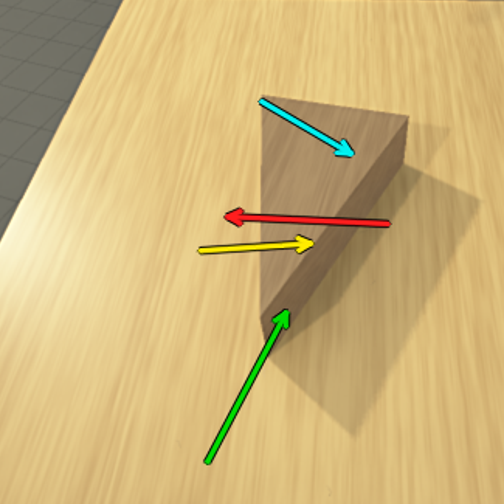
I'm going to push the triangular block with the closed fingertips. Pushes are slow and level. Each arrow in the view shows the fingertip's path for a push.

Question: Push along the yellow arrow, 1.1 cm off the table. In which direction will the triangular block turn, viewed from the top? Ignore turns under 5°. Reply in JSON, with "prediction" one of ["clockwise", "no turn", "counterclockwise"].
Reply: {"prediction": "counterclockwise"}
